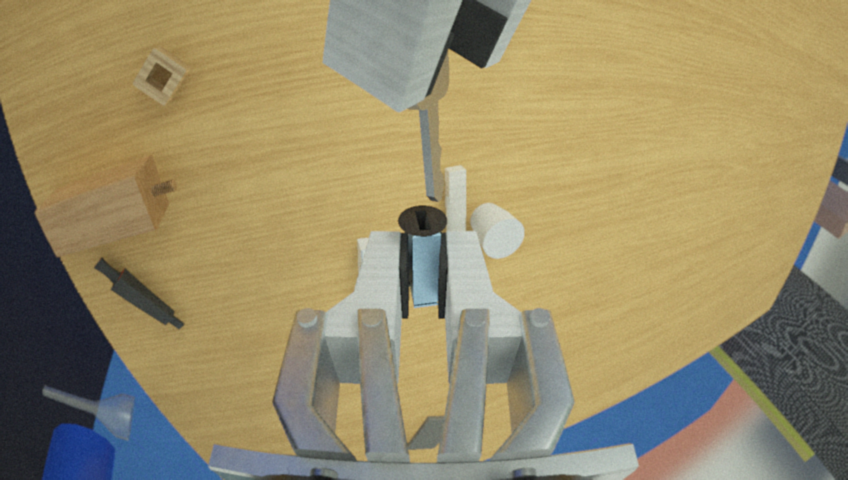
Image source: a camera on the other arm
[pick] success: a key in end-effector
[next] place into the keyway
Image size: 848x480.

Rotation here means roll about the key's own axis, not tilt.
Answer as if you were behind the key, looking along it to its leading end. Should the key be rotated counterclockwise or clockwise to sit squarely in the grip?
Clockwise
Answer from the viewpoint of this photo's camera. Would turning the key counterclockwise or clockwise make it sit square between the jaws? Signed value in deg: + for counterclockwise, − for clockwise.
-12
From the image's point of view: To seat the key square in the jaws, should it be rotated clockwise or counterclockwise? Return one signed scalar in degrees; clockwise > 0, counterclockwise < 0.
12
